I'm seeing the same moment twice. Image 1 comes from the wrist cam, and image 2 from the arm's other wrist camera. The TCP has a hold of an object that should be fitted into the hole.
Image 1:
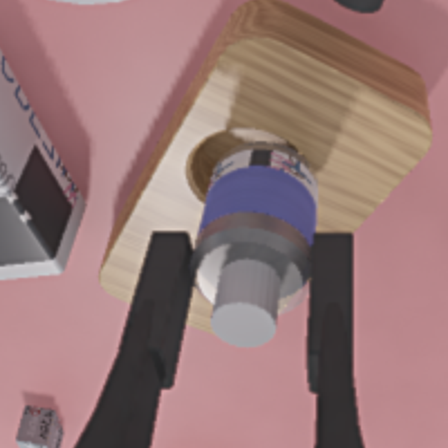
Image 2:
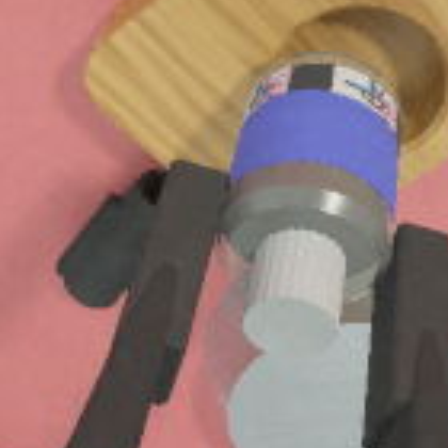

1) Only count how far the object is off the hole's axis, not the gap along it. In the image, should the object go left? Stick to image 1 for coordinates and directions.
Yes

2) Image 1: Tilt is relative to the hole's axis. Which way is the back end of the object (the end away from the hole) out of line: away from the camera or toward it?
Toward it

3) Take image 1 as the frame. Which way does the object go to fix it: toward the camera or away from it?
Away from the camera, 4 mm.
